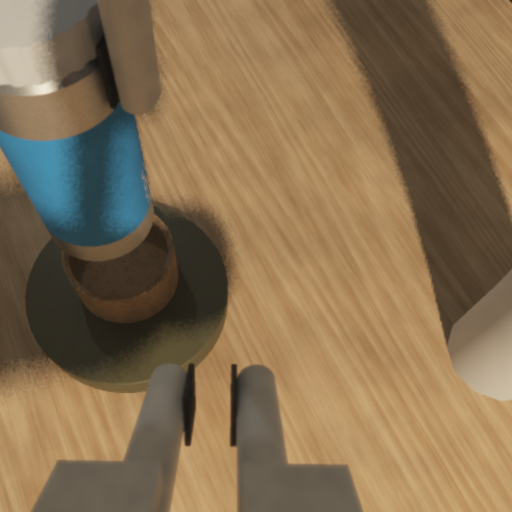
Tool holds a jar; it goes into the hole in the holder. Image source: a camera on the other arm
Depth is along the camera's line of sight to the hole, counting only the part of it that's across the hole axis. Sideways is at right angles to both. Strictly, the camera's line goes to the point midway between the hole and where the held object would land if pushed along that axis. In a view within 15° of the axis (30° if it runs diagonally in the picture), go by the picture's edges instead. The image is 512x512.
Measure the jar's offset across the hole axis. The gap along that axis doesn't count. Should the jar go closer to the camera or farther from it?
Farther

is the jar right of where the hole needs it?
no
